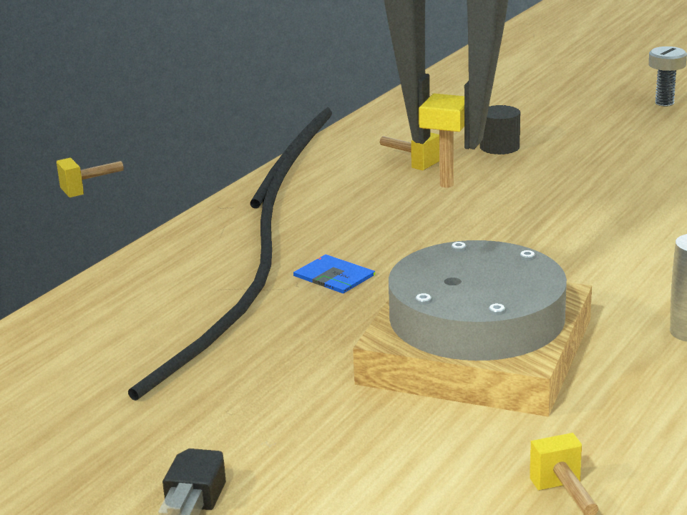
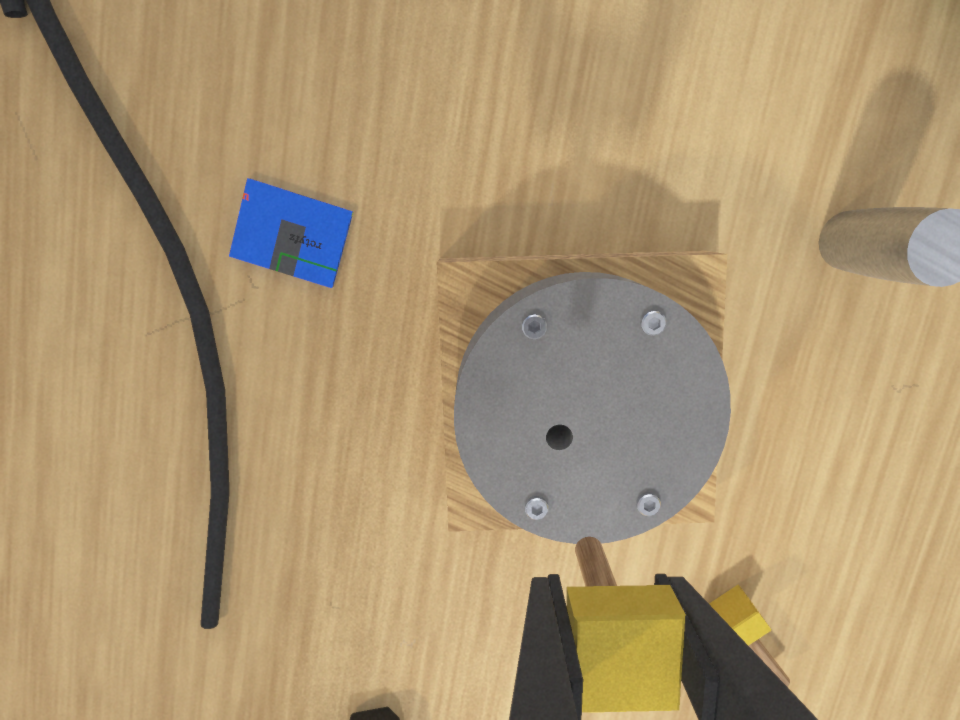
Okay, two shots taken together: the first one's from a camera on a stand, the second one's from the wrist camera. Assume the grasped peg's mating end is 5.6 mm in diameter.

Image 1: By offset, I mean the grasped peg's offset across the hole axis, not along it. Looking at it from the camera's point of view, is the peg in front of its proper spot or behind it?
front

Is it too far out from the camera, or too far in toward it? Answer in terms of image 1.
Too far in toward the camera, 7 mm.

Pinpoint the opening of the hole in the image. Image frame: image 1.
(452, 281)

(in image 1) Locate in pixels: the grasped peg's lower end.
(446, 184)

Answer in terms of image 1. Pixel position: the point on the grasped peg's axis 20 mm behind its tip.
(446, 138)

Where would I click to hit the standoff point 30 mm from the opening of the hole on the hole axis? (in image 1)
(452, 216)

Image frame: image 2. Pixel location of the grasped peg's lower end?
(588, 549)

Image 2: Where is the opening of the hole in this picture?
(559, 437)

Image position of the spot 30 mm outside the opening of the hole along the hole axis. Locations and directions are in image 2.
(576, 482)

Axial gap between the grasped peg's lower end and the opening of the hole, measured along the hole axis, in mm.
47 mm

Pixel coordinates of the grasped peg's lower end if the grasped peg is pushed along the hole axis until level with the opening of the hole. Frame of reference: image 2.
(559, 462)

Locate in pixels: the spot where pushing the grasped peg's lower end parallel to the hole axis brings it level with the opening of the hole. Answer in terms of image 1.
(447, 289)
